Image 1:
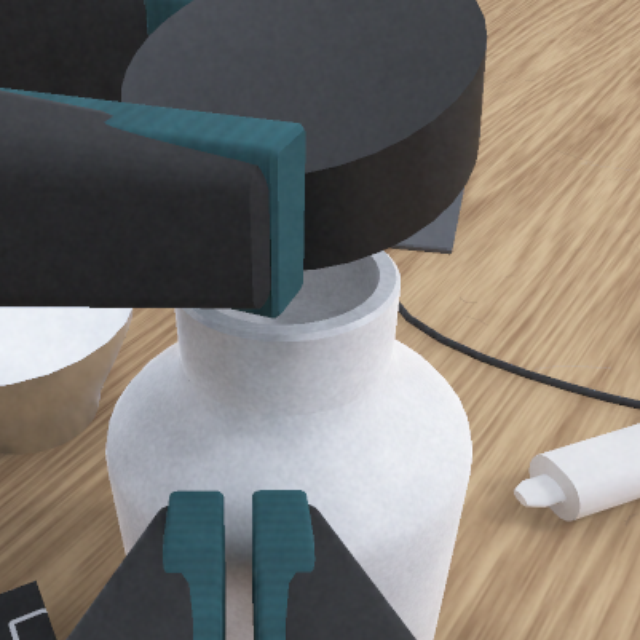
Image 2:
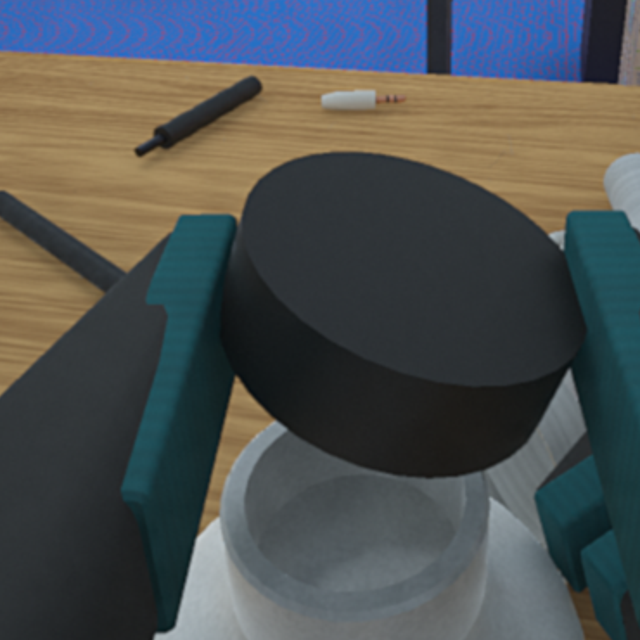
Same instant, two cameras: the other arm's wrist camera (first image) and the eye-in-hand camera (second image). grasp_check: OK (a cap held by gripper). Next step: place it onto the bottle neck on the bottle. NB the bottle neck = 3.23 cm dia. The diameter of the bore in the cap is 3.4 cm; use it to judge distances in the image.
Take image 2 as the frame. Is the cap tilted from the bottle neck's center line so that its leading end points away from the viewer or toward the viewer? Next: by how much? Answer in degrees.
Away, 3 degrees

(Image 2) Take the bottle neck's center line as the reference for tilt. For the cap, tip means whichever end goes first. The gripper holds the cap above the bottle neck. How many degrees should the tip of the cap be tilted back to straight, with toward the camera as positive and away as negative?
+3°

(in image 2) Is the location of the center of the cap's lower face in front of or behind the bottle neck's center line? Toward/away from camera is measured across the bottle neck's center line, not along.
Behind

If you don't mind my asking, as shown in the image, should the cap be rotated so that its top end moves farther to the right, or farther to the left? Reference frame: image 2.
Its top end should move 18° farther to the left.

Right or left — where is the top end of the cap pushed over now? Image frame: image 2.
It is pushed over to the right.

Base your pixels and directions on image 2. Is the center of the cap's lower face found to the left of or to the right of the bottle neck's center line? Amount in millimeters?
Right, 4 mm
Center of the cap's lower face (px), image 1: (309, 154)
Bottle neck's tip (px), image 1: (285, 272)
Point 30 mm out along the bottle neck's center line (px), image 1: (284, 45)
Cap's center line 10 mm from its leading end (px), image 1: (298, 78)
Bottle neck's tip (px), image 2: (355, 489)
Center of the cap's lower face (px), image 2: (385, 336)
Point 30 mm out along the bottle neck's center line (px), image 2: (345, 285)
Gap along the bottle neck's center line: 19 mm
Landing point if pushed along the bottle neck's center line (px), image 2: (388, 457)
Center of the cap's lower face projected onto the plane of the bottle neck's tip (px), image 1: (306, 292)

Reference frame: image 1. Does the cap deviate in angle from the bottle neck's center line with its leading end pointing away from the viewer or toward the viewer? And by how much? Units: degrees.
Away, 16 degrees

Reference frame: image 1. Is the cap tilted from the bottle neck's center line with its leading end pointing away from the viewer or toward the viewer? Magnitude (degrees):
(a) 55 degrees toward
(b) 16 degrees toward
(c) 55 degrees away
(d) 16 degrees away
d

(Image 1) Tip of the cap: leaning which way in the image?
Right

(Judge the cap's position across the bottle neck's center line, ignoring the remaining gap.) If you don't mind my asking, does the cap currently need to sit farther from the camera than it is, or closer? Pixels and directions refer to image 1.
farther

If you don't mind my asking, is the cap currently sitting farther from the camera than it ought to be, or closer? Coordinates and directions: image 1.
closer
